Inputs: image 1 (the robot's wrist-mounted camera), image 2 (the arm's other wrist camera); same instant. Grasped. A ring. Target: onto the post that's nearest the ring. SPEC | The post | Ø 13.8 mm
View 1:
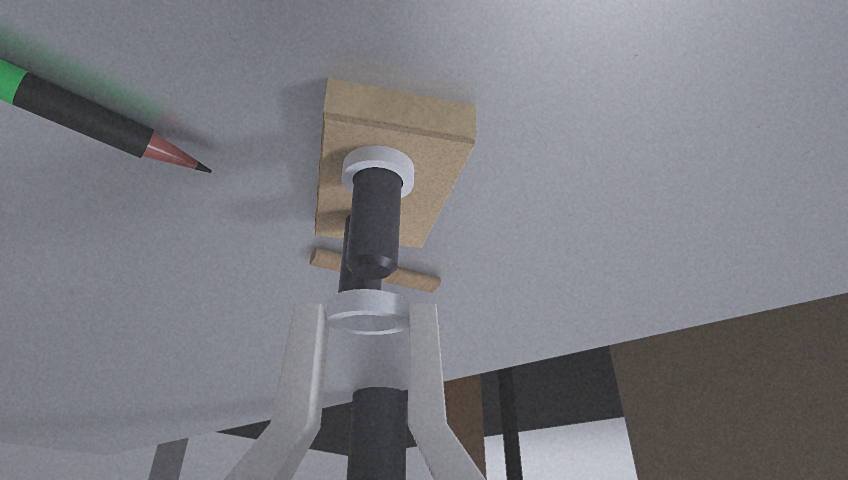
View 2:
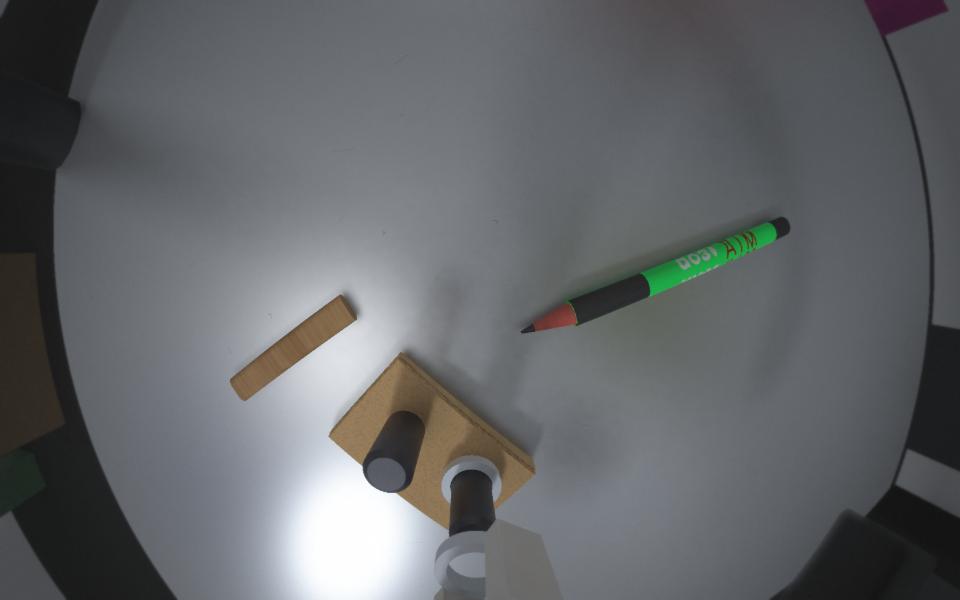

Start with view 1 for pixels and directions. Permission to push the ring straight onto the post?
No. Shift the ring 0.0007 m farther from the camera. Then guide it straight on.
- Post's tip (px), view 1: [371, 271]
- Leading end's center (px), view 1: [369, 303]
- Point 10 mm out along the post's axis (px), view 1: [368, 307]
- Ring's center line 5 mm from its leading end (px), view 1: [368, 322]
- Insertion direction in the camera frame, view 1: [0.01, -0.89, 0.45]
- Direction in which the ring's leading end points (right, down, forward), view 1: [0.00, -0.91, 0.43]
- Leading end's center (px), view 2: [476, 559]
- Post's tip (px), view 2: [473, 537]
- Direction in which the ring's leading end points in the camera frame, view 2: [0.00, -0.03, 1.00]
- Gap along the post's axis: 0.0090 m
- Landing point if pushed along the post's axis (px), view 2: [475, 538]
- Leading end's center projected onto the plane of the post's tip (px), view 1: [371, 270]
